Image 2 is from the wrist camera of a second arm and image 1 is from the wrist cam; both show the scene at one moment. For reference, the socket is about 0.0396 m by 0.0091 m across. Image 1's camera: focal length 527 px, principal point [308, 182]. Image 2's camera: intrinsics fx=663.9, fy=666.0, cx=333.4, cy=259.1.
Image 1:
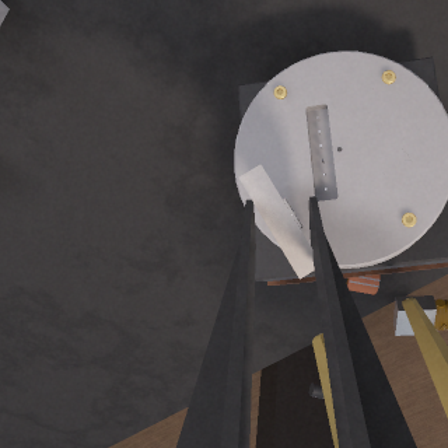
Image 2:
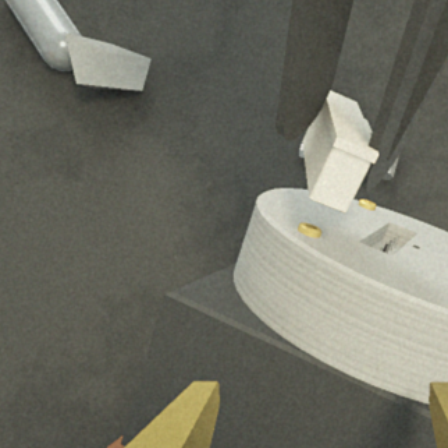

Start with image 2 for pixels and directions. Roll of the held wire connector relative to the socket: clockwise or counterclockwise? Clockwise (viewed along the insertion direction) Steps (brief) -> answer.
Across its leading end, its midline runs from [305, 167] to [338, 180]
Matched to the socket, that would run from [306, 165] to [337, 182]
So it's rolled about 25° counterclockwise
Final answer: counterclockwise
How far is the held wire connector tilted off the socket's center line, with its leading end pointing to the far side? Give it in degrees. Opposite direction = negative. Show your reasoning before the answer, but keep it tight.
If it were straight, the held wire connector would be seen about 81° from end-on
It's seen about 73° from end-on
Its tail end leans 81 - 73 = 8° to the near side, so its leading end points to the far side
Final answer: +8
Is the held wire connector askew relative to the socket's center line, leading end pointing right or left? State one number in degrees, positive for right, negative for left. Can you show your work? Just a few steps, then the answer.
Leading end at [321, 174]
10 mm back along its center line: [339, 135]
If it were straight, that would be at [336, 132]
The difference has a component of 4.6 px right
At about 4.41 px/mm, that's 4.6 / 4.41 = 1.0 mm
Its tail end leans asin(1.0 / 10) = 6° that way, so its leading end points left
Final answer: -6
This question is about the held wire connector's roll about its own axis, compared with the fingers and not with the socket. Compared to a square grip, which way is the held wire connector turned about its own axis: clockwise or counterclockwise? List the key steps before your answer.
Across its leading end, its midline runs from [305, 167] to [338, 180]
Square in the fingers, that would run from [306, 165] to [337, 183]
So it's rolled about 28° counterclockwise
Final answer: counterclockwise
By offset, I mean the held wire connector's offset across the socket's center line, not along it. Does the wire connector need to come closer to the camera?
No.
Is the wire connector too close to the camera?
Yes.
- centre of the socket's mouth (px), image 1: [321, 151]
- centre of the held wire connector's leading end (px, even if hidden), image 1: [281, 221]
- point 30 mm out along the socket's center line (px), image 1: [313, 130]
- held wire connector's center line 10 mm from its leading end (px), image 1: [280, 221]
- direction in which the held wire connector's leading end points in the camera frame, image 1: [-0.02, 0.09, 1.00]
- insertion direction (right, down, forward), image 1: [0.12, 0.19, 0.97]
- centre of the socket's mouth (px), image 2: [391, 237]
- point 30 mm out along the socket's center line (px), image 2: [432, 131]
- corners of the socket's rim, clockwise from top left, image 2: [358, 241], [389, 221], [417, 233], [392, 256]
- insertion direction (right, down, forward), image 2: [-0.33, 0.90, 0.27]
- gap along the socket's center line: 13.4 mm
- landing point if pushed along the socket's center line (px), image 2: [303, 227]
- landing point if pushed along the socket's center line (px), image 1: [287, 225]
